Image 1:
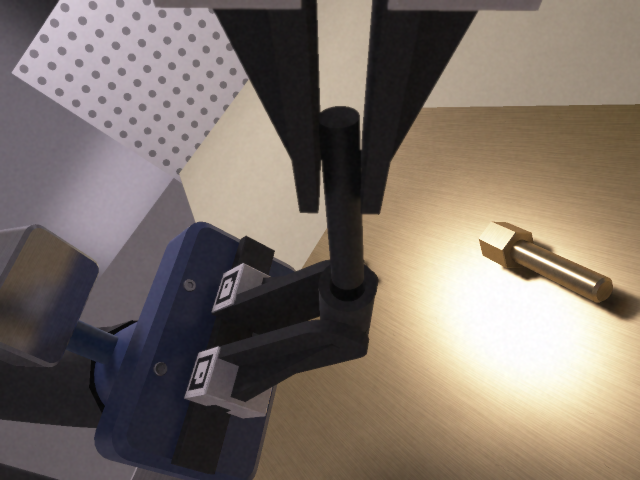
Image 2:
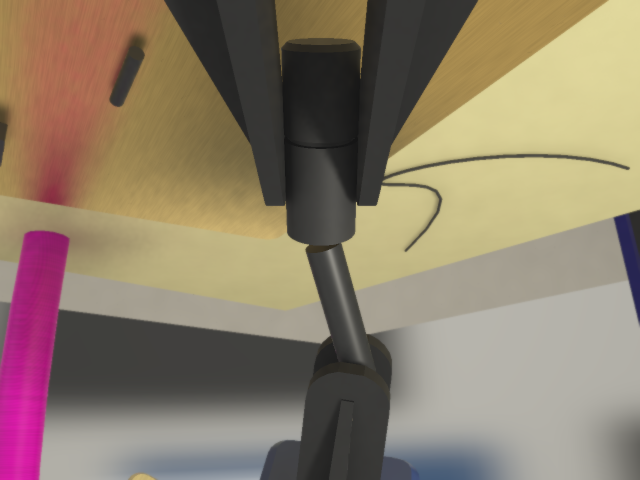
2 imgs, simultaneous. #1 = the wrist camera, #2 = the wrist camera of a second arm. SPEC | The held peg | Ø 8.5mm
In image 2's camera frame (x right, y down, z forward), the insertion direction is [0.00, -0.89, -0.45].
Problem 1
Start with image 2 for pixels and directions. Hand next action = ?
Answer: Swing the held peg's rear end 15 deg left and 6 deg farther from the camera, pivoting on its tip. Then slide it straight in.
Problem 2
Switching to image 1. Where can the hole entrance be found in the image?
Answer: (347, 284)
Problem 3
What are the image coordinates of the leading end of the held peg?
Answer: (347, 277)
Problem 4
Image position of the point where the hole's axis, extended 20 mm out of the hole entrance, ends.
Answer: (349, 248)
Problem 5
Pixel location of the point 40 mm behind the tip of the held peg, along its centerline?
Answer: (340, 148)
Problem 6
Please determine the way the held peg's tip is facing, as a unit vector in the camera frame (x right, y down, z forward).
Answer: [0.07, 0.71, 0.70]
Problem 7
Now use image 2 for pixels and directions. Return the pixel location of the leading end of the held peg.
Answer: (322, 245)
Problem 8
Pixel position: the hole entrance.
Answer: (321, 230)
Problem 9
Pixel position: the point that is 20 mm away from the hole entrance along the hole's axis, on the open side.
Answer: (321, 305)
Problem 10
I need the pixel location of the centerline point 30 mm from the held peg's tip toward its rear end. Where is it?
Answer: (354, 355)
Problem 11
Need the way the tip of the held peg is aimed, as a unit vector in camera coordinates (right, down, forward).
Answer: [-0.26, -0.91, -0.33]
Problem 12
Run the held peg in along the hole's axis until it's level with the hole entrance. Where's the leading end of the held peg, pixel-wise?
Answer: (323, 230)
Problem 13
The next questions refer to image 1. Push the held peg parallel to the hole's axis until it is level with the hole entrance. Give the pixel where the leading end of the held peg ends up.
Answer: (347, 283)
